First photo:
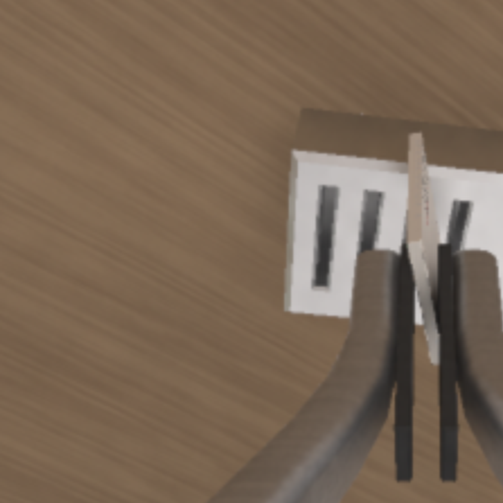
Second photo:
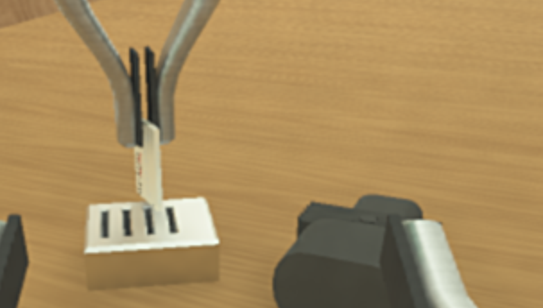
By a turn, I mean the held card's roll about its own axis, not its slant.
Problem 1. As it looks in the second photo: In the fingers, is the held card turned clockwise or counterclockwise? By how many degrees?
counterclockwise, 8.7°
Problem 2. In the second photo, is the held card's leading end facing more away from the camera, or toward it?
away
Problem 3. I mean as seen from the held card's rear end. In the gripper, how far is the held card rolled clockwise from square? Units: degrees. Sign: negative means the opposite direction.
-8.7
